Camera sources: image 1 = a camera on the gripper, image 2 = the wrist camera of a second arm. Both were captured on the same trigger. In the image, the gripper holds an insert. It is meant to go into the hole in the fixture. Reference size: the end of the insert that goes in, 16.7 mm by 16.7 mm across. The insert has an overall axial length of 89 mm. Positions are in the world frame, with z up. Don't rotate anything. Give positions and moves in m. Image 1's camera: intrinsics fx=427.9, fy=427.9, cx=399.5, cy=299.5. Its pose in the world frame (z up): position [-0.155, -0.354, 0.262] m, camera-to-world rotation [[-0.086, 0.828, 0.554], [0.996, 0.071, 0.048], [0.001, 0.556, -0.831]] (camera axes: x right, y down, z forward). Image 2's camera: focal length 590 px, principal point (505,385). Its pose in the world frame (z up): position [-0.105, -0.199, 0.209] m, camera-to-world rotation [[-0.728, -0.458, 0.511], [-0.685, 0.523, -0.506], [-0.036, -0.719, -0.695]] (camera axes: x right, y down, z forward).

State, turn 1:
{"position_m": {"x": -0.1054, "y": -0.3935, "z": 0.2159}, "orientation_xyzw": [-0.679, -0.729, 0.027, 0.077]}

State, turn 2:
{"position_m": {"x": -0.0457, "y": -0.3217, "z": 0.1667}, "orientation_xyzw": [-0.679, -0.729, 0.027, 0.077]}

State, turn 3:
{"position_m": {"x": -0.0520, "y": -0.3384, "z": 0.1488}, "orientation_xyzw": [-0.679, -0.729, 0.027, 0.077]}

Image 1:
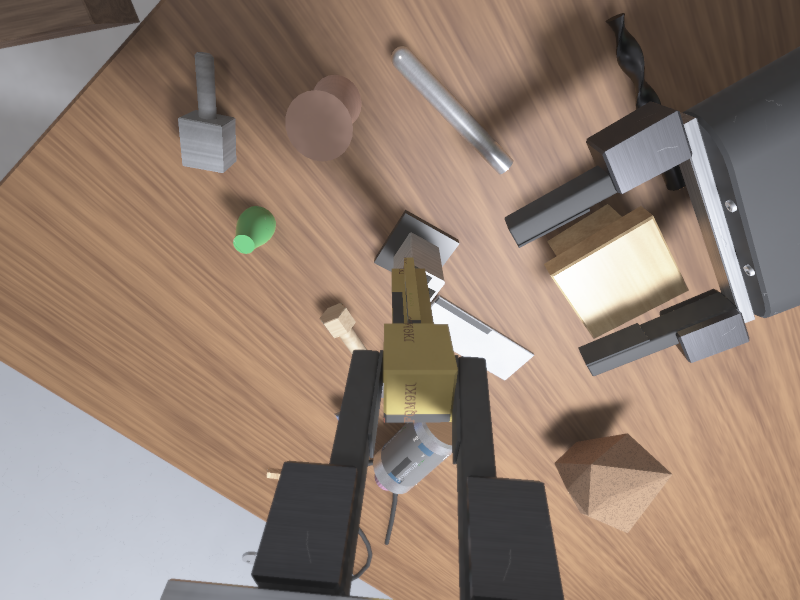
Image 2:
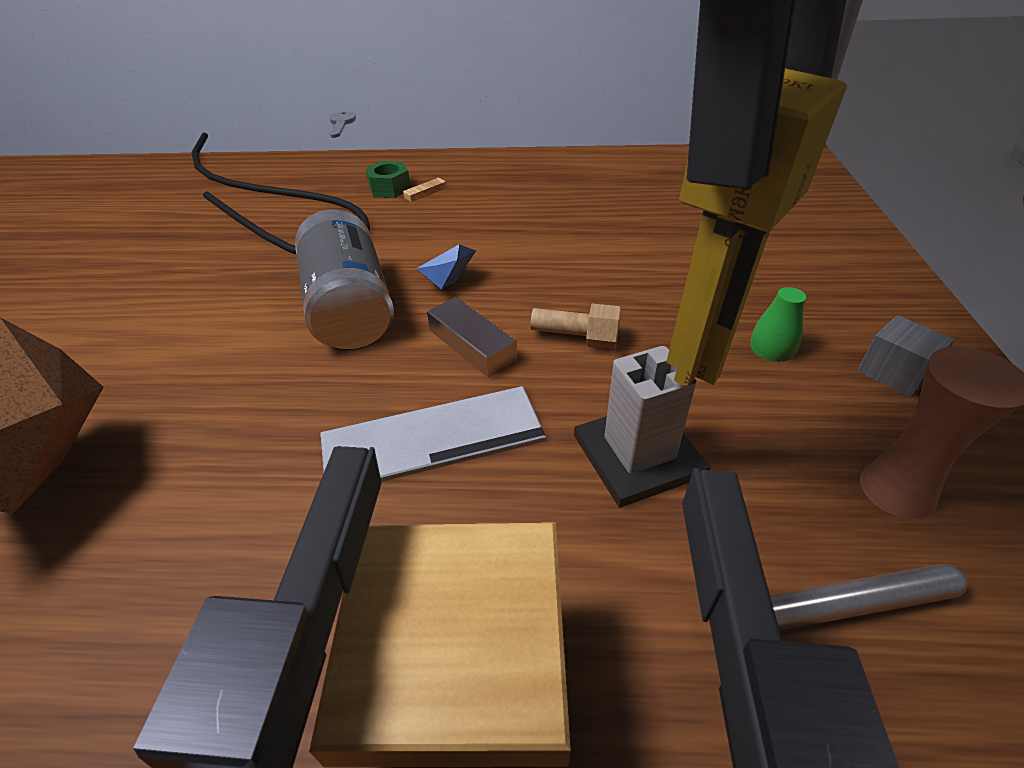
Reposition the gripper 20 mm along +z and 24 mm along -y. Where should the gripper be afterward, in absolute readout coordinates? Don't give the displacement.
{"x": -0.0520, "y": -0.3624, "z": 0.1688}
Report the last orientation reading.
[-0.679, -0.729, 0.027, 0.077]
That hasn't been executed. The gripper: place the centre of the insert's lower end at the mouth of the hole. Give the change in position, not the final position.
{"x": 0.0100, "y": 0.0064, "z": -0.0015}
